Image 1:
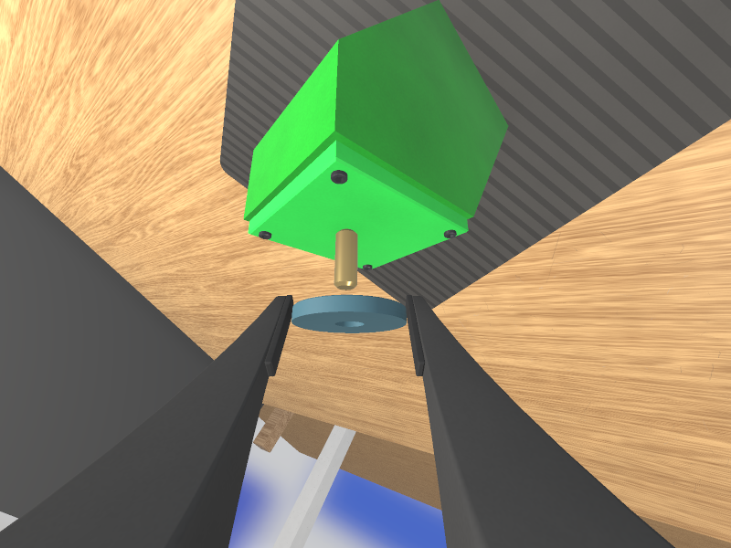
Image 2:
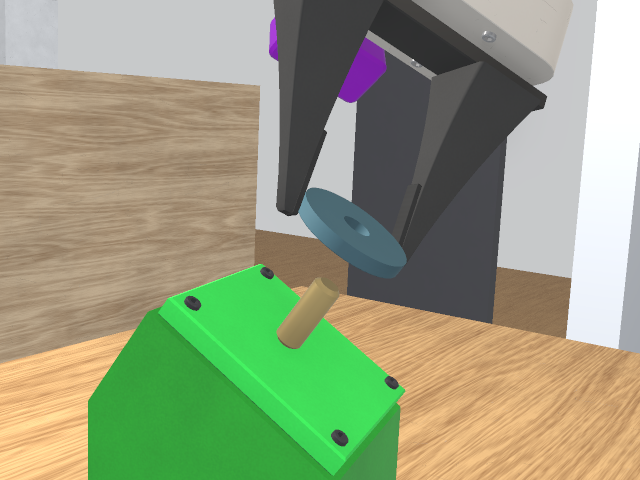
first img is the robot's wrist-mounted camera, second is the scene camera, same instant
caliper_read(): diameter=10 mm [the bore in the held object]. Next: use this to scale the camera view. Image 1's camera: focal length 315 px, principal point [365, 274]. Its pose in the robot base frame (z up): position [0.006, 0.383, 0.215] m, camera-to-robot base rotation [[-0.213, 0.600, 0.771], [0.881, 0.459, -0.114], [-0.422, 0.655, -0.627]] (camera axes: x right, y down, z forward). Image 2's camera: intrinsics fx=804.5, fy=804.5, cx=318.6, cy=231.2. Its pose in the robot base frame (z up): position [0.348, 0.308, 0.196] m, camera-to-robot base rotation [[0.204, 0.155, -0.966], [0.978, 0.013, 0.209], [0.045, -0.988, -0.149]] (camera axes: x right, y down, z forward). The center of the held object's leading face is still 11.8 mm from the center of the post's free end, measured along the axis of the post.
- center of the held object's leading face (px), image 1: [349, 309]
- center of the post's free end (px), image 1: [345, 287]
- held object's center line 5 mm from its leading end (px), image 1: [349, 323]
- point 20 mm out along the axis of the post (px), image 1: [344, 338]
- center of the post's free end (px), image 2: [329, 284]
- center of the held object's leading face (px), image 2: [347, 238]
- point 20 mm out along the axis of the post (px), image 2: [366, 235]
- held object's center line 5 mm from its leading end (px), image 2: [356, 226]
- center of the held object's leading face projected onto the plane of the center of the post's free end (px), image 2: [326, 265]
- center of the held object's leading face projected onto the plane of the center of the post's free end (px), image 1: [350, 277]
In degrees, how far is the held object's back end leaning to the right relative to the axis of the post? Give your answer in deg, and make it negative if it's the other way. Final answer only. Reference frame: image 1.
0.0
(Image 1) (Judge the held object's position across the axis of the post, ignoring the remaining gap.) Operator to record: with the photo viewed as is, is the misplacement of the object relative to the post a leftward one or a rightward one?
Rightward
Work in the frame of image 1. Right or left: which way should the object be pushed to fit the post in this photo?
It should be pushed to the left.
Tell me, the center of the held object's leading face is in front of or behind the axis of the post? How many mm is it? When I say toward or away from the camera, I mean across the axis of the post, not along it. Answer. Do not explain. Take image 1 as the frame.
12.4 mm in front
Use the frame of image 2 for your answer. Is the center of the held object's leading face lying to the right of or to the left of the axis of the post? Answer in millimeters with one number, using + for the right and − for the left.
-4.3
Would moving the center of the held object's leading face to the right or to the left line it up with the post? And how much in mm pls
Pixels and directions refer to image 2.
4.3 mm right
